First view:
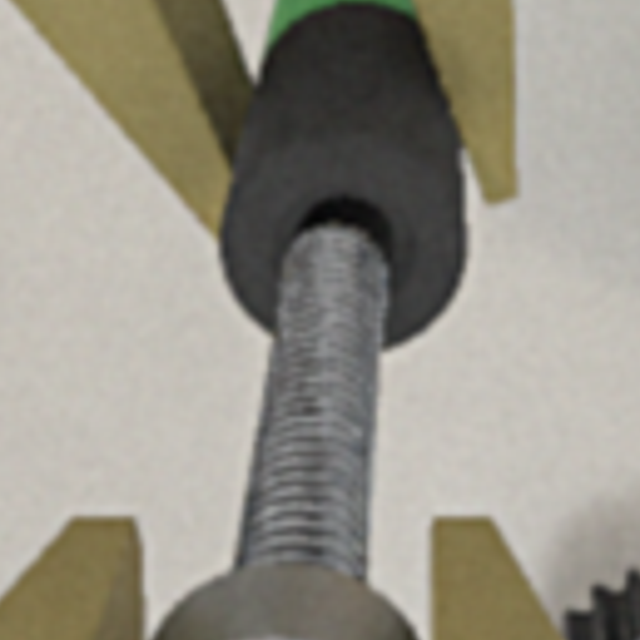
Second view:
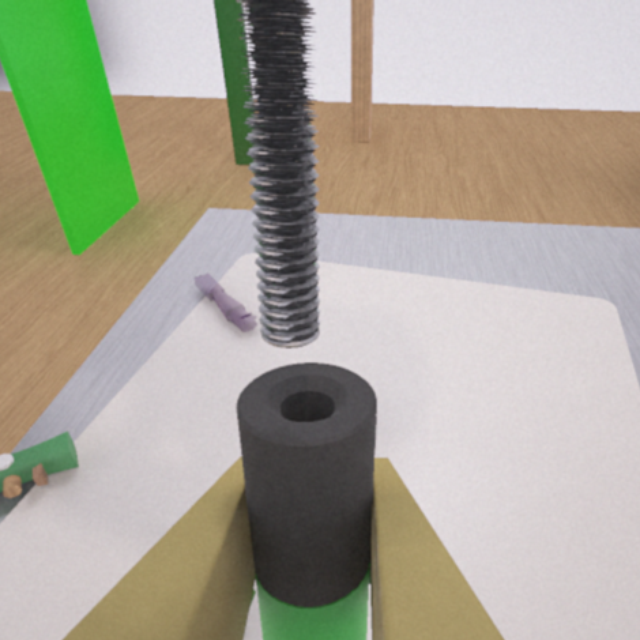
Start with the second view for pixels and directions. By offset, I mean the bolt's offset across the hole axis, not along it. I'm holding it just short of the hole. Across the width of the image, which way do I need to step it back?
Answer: To the right.

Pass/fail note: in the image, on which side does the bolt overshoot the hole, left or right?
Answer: Left

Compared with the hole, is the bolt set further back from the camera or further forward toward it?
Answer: Further forward

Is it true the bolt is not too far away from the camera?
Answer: Yes
